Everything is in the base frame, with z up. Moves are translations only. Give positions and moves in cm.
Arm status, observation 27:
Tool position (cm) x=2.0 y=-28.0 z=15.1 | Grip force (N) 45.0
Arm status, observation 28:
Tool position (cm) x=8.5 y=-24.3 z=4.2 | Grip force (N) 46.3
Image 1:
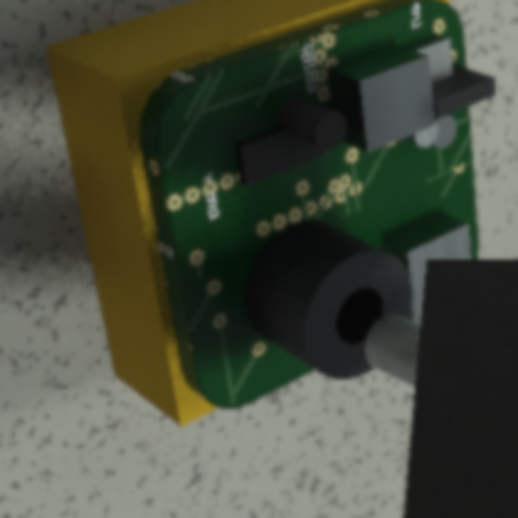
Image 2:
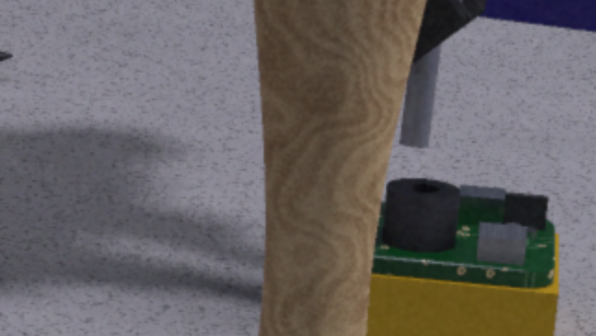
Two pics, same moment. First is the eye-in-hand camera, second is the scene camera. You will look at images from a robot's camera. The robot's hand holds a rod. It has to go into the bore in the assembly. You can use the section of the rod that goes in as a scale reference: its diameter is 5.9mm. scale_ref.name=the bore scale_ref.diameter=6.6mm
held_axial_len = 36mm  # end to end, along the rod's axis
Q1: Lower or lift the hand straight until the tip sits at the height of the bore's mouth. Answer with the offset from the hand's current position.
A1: x=0.0 y=0.0 z=-0.8

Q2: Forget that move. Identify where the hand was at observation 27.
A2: x=2.0 y=-28.0 z=15.1

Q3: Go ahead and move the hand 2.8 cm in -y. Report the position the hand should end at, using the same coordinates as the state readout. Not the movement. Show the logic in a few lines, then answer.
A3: Now at x=8.5 y=-24.3 z=4.2
Move by x=0.0 y=-2.8 z=0.0
x: 8.5 + 0.0 = 8.5
y: -24.3 - 2.8 = -27.1
z: 4.2 + 0.0 = 4.2
Answer: x=8.5 y=-27.1 z=4.2
